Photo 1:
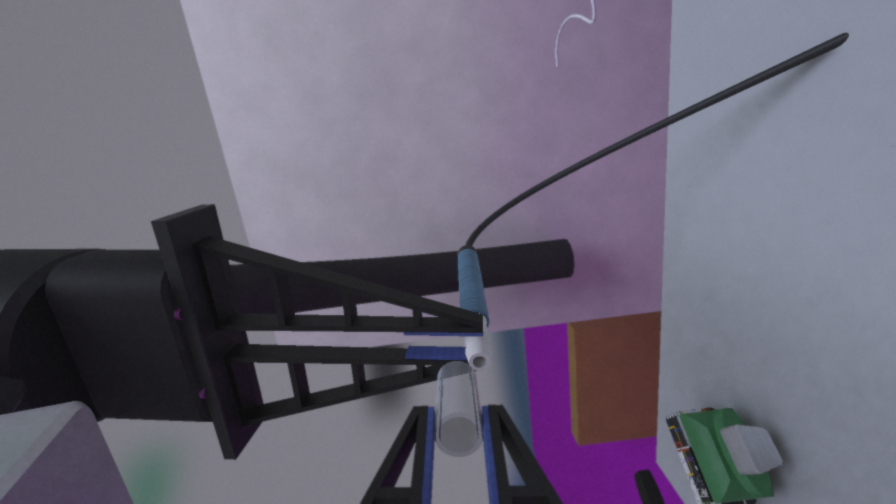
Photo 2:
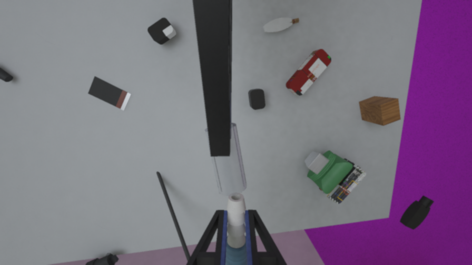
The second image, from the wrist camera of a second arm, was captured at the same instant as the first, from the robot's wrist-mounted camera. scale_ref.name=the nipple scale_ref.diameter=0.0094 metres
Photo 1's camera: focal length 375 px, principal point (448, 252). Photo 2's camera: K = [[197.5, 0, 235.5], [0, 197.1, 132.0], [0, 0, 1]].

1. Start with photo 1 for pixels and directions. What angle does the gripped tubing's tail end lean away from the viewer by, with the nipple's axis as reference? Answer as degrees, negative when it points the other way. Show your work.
If it were straight, the gripped tubing would be seen about 39° from end-on
It's seen about 29° from end-on
Its tail end leans 39 - 29 = 10° toward the viewer, so its leading end points away from the viewer
Answer: -10
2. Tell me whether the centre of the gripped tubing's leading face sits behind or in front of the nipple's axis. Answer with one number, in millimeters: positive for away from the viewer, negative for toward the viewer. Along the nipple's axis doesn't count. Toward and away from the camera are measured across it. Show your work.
Photo 1: leading end at (456, 378), nipple at (479, 362)
Photo 2: leading end at (232, 187), nipple at (236, 197)
Let g be the gap along the axis, d the offset away from photo 1's camera, and s the offset to the right in photo 1
s ≈ -7.9 mm
In photo 1 it looks 4.3 mm out along the axis: 0.6 g + 0.8 d + 0.04 s = 4.3
In photo 2 it looks 3.7 mm out along the axis: 0.82 g + 0.03 d + 0.58 s = 3.7
Solving: g = 10.2 mm, d = -1.9 mm
Answer: -1.9
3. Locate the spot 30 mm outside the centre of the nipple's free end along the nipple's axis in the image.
(487, 431)
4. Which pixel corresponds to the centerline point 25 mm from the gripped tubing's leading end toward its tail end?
(458, 430)
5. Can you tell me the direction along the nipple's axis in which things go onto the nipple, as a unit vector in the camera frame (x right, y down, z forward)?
[0.01, -0.34, 0.94]
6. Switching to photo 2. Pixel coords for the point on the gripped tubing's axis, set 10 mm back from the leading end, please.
(228, 166)
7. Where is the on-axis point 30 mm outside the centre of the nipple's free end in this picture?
(235, 137)
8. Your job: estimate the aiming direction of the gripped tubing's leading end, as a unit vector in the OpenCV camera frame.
[0.17, 0.95, 0.28]
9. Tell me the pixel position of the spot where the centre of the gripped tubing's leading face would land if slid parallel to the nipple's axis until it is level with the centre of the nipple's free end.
(232, 208)
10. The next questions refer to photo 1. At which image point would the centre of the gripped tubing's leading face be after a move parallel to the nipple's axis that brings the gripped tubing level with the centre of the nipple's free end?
(456, 358)
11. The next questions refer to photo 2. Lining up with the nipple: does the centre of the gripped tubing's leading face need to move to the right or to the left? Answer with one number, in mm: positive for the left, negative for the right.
-1.6
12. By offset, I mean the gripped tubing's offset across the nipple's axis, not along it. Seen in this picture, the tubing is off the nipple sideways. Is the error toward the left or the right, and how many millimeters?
Toward the left, 1.6 mm
